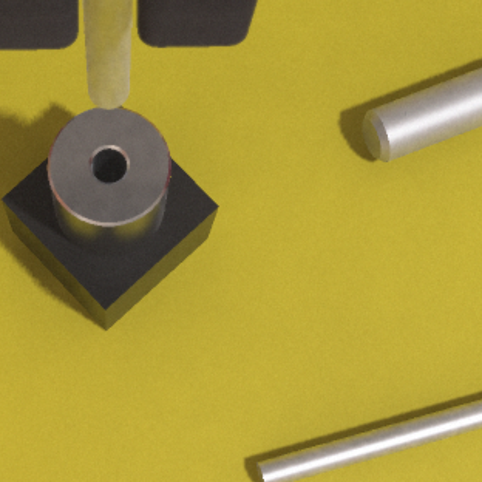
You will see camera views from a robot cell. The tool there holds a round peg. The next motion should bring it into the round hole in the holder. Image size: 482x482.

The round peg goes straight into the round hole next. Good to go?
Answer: Yes. It's lined up and straight, so slide it straight in.
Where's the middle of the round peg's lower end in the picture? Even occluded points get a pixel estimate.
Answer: [108, 89]
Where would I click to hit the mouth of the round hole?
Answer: [109, 164]
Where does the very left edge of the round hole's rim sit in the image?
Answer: [91, 165]
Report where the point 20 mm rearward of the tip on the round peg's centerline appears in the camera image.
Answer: [107, 10]
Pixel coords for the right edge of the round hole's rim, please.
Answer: [127, 164]
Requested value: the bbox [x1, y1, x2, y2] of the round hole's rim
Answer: [91, 147, 127, 182]
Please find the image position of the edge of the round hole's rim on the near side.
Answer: [109, 182]
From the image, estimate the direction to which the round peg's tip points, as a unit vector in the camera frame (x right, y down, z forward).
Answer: [0.02, 0.12, 0.99]
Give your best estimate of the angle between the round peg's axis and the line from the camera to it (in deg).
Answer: 22 degrees
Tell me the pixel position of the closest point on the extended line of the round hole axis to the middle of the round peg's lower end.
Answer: [108, 89]
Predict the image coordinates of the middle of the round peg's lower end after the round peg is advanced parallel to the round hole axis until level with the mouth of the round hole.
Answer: [109, 165]
